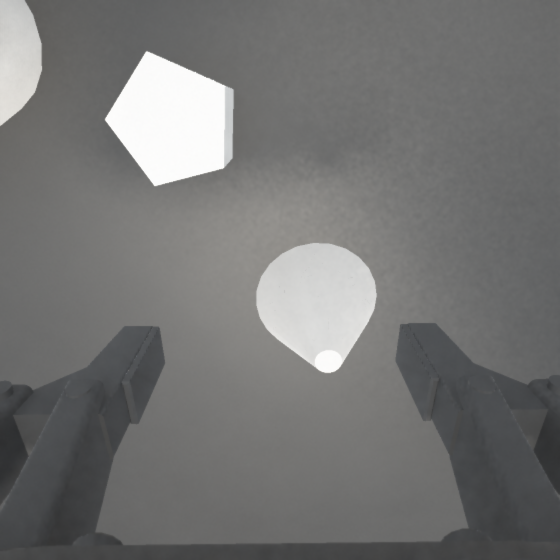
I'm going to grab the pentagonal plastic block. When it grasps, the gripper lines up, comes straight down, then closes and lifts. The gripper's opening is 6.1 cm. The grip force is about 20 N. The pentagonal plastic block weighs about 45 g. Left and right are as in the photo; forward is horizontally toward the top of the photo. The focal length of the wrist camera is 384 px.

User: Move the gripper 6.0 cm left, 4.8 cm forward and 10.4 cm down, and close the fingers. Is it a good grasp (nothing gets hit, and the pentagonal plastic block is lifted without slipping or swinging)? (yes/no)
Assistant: no

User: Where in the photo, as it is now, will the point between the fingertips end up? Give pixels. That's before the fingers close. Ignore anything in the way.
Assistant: (147, 126)

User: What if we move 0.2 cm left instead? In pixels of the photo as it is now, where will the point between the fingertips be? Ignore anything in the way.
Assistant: (274, 342)

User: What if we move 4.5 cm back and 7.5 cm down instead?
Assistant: (279, 334)

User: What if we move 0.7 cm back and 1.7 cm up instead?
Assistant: (280, 408)

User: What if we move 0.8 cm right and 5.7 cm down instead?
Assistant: (298, 262)
